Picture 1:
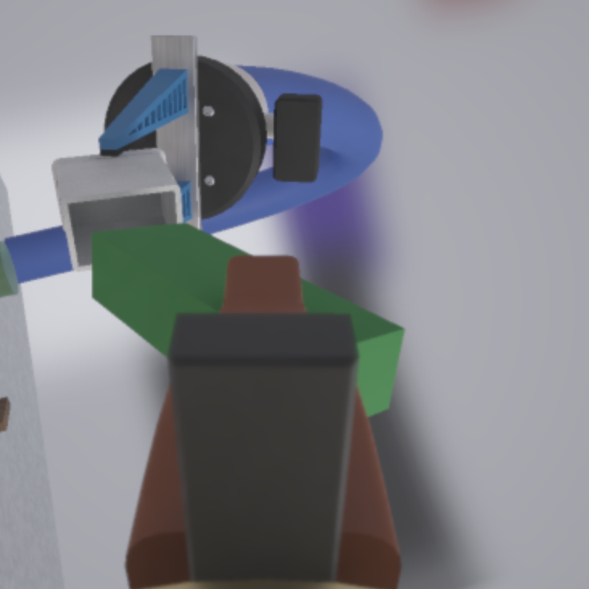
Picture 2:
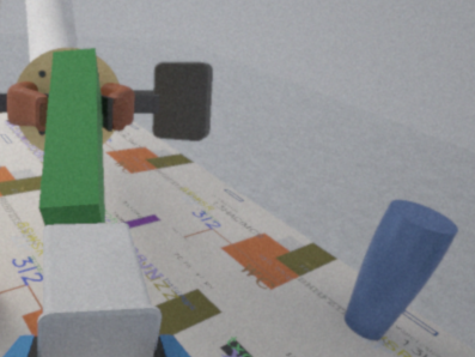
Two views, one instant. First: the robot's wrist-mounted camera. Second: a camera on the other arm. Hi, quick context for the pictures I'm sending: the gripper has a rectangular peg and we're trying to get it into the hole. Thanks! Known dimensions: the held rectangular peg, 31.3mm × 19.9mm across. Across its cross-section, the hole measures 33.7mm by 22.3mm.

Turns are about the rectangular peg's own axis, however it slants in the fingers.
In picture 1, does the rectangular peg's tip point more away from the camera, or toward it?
Away
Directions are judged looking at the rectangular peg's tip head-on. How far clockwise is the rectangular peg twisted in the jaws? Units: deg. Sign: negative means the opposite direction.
-11
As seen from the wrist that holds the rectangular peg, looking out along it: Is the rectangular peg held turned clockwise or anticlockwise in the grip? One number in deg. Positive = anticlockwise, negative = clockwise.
-11
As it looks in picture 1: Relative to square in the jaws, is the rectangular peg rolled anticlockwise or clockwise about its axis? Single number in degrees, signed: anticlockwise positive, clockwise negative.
-11
